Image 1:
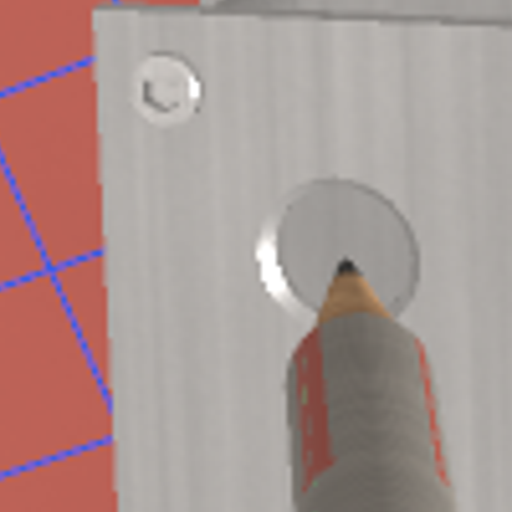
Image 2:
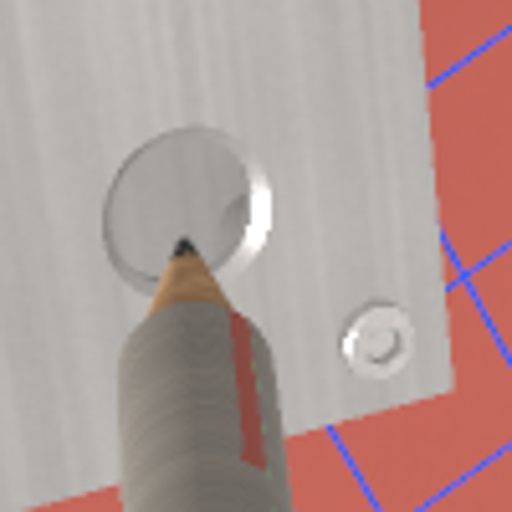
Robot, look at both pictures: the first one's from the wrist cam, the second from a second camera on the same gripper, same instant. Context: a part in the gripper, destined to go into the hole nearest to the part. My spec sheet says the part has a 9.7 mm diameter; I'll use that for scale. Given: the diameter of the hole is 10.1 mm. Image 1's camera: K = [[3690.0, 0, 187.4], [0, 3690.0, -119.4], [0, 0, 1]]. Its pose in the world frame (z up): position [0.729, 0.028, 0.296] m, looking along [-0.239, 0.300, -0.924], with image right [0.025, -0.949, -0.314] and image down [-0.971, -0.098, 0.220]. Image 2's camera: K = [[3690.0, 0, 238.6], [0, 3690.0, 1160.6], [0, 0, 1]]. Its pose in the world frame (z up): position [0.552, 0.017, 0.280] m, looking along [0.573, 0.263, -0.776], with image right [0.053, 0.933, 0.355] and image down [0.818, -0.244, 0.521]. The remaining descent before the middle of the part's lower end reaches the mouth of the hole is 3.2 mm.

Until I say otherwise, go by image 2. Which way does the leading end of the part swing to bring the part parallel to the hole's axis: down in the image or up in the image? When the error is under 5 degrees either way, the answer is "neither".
neither
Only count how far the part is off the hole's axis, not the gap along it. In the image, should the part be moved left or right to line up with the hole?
Right
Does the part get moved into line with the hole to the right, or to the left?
right
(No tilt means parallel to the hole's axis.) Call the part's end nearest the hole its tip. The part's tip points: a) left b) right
b
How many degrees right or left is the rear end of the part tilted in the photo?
18.3° left.
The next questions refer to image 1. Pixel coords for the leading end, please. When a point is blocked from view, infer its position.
[345, 265]
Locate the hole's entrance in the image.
[339, 257]
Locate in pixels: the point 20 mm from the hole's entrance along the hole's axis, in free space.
[255, 352]
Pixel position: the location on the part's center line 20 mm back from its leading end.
[358, 371]
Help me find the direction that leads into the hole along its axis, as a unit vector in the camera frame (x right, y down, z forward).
[0.31, -0.22, 0.92]
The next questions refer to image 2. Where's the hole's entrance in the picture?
[186, 215]
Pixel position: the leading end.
[184, 244]
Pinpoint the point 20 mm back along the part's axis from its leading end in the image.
[194, 363]
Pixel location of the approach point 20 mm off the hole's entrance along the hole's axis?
[297, 318]
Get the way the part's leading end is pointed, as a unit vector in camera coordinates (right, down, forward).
[-0.04, -0.57, 0.82]
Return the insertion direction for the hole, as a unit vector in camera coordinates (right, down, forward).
[-0.36, -0.52, 0.78]
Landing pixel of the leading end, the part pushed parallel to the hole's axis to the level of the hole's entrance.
[167, 229]
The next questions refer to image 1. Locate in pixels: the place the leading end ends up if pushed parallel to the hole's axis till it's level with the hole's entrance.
[358, 251]
